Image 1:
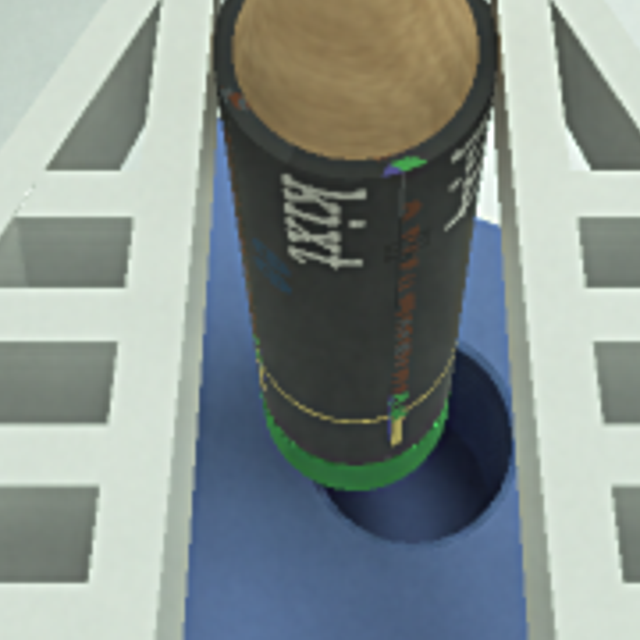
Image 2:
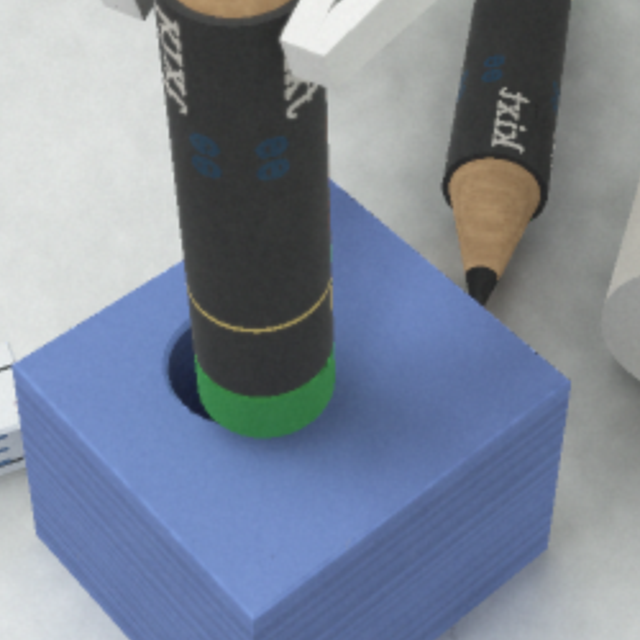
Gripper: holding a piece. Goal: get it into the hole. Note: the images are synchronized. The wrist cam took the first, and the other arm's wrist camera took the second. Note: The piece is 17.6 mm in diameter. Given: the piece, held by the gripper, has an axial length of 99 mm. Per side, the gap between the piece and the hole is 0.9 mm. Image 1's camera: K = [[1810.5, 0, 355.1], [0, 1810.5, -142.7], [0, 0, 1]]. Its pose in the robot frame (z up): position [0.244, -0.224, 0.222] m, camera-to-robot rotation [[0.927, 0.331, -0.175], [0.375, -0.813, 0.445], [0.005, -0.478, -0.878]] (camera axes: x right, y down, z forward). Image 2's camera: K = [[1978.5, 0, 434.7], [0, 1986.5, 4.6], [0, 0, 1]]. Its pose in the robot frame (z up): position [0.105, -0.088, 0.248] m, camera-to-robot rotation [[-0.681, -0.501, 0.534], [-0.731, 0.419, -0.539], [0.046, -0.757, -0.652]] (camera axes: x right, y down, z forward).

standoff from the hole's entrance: 2 mm
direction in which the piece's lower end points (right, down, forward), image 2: [-0.02, 0.71, 0.70]
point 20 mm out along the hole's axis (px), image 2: [239, 258]
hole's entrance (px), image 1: [411, 435]
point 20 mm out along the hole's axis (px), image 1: [419, 389]
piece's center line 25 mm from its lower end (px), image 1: [355, 312]
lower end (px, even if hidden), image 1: [355, 398]
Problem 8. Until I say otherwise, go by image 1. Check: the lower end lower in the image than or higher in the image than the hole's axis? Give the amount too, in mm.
3 mm higher
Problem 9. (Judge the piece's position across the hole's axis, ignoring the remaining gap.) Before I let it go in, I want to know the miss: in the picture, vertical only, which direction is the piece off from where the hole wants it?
Up
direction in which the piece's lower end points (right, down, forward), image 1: [0.00, 0.54, 0.84]
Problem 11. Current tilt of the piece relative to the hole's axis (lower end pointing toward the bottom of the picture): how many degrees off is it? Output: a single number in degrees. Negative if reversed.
4
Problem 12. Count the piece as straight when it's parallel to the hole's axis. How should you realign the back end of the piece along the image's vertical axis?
Tilt it down
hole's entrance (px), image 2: [241, 361]
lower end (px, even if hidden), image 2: [267, 383]
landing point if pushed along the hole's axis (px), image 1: [355, 403]
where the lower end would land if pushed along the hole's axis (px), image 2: [267, 393]
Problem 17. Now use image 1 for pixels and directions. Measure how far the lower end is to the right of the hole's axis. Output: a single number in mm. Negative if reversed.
-5
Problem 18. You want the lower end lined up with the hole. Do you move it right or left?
right
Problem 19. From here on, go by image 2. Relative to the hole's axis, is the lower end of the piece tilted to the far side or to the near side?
far side
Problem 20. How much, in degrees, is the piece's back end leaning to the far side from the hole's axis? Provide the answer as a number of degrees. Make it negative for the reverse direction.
-4
